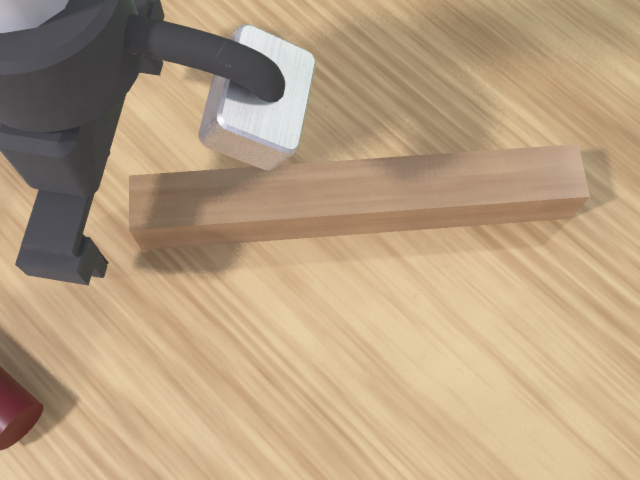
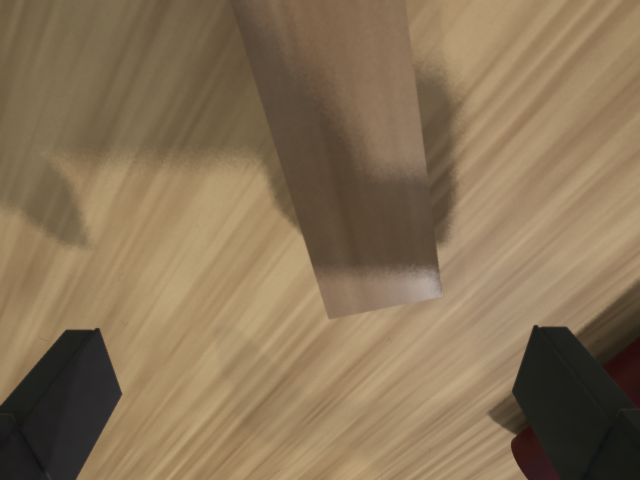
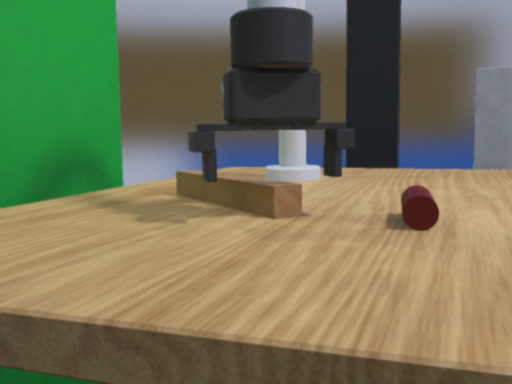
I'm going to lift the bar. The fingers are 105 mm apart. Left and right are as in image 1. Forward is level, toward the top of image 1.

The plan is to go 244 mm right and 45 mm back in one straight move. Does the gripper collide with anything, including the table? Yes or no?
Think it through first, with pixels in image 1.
Path of the gripper's tip: (113, 161) to (606, 247)
Height above the table: 38 mm to 38 mm
Nothing is in the way.
Answer: No
